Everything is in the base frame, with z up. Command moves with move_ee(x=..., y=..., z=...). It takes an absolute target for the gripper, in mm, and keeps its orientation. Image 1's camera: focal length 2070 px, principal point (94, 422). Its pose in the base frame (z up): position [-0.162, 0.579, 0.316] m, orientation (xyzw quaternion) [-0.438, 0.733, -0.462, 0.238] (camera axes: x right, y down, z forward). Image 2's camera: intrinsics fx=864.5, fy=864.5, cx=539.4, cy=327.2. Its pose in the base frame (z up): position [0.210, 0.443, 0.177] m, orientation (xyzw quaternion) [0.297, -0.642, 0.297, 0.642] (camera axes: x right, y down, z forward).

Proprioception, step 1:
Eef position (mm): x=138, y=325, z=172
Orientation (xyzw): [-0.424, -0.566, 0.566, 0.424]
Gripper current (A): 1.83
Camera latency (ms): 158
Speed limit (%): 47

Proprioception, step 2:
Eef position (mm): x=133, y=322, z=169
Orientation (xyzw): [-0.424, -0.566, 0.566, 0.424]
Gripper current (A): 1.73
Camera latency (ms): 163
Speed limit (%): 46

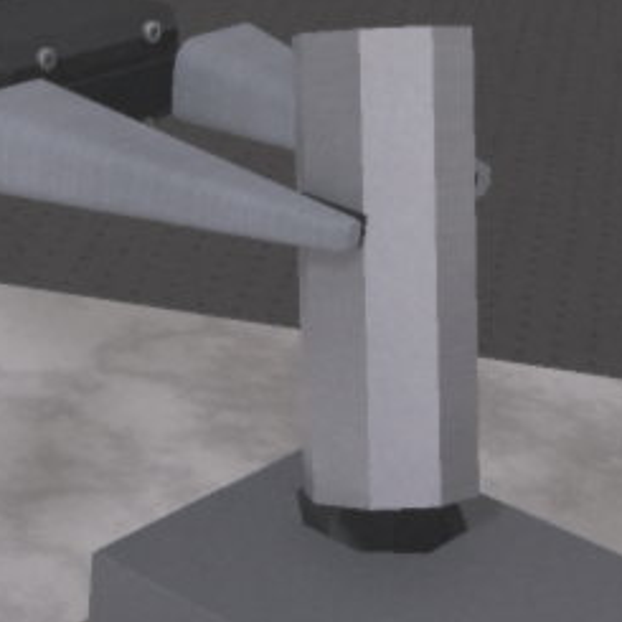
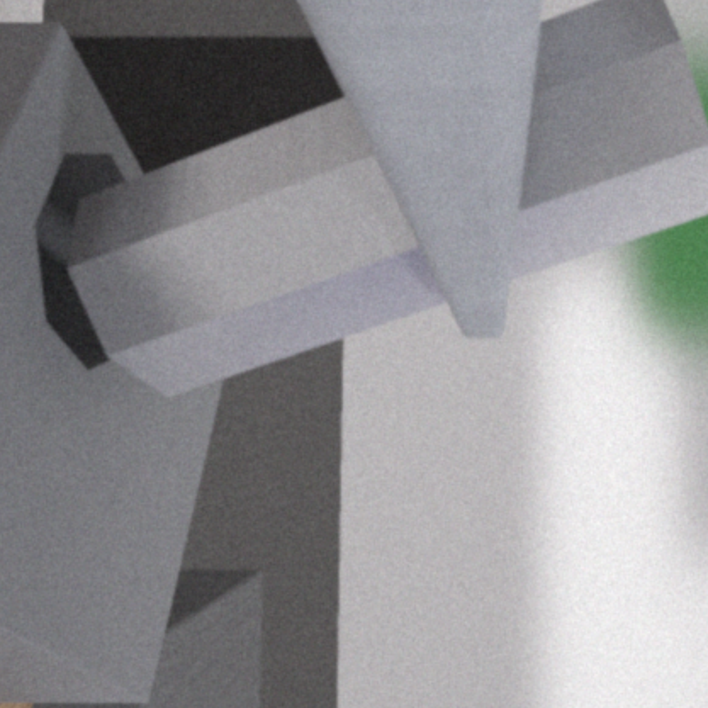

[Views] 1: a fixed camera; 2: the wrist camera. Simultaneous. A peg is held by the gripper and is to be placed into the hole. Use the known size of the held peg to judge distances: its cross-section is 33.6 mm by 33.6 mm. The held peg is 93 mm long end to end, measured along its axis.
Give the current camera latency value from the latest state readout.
163 ms
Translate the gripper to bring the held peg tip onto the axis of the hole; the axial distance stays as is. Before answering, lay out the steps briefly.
Now at x=133, y=322, z=169
Move by x=5, y=-2, z=0
x: 133 + 5 = 138
y: 322 - 2 = 320
z: 169 + 0 = 169
Answer: move_ee(x=138, y=320, z=169)
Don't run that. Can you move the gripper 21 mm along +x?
move_ee(x=154, y=322, z=169)
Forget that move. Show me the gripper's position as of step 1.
x=138, y=325, z=172
